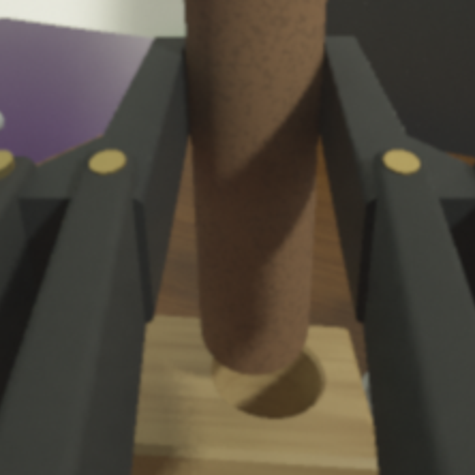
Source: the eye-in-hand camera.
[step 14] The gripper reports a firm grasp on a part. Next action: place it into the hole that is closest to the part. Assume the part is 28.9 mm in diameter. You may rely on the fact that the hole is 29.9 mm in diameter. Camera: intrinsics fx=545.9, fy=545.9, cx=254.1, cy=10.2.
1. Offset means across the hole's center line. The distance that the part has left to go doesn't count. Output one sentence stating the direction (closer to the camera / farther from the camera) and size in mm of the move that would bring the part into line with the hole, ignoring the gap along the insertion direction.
Move it 3.7 mm farther from the camera.
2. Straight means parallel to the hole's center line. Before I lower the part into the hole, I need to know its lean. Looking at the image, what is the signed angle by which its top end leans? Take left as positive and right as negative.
3°
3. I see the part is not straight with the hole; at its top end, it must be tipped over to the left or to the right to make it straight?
It must be tipped to the right.
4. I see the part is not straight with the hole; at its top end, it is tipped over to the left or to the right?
It is tipped to the left.
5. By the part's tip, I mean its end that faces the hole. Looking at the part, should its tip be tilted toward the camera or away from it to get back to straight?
toward
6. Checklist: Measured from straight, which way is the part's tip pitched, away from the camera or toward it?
The tip is pitched 17° away from the camera.
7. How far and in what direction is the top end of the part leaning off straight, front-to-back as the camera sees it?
17° toward the camera
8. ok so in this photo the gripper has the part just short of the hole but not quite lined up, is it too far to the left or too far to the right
too far to the left
